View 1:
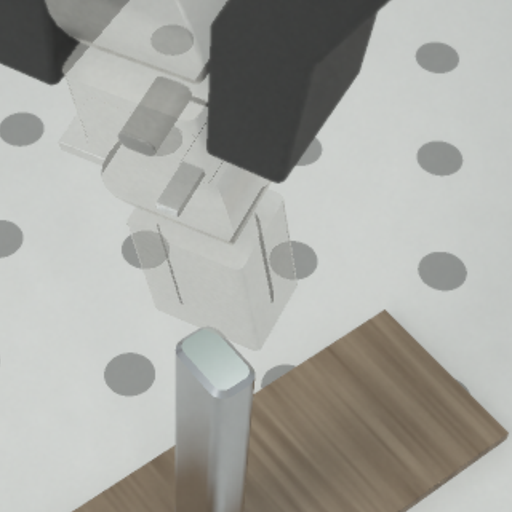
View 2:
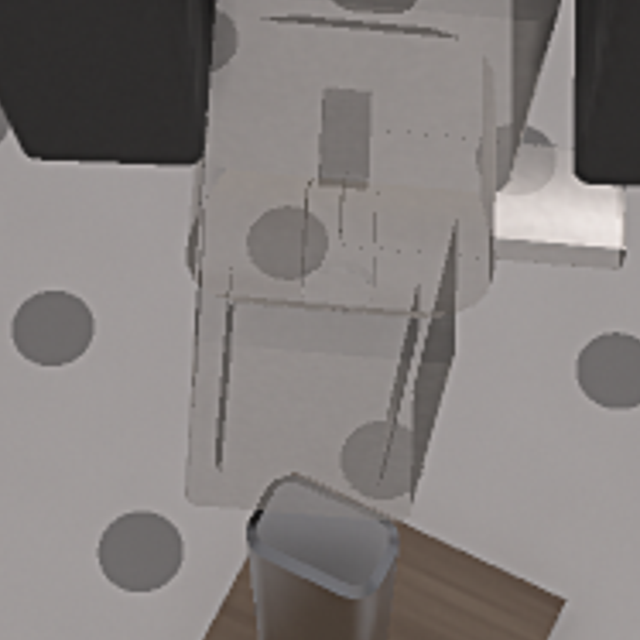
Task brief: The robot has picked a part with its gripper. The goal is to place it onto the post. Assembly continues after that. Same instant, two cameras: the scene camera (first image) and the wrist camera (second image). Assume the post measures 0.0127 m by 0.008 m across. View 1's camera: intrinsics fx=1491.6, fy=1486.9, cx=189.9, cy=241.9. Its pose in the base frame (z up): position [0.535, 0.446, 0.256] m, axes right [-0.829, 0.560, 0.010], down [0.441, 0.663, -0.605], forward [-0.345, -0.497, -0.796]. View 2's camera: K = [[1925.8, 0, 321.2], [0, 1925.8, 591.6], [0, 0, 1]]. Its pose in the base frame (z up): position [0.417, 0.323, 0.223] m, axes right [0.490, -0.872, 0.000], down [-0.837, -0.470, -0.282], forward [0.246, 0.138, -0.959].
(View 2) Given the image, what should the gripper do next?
Swing the part's top 5.3° left and 9.0° to the near side, pivoting on its leading end. Roll it 23.7° clockwise, as seen from its top. Move the part 1.6 mm right and 1.0 mm to the near side. Then slide it straight on.
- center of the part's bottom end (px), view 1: (226, 295)
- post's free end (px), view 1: (215, 358)
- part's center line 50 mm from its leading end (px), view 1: (172, 79)
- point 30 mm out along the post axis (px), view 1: (220, 238)
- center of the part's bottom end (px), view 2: (301, 444)
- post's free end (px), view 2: (322, 533)
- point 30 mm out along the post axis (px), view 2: (323, 401)
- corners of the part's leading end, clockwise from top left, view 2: (196, 366), (413, 384), (409, 524), (184, 506)
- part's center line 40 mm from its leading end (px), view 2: (356, 99)
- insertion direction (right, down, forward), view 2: [0.00, 0.28, 0.96]
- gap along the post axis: 18.8 mm
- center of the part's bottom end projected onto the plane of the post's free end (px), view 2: (303, 522)
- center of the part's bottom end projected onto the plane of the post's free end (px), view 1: (222, 367)
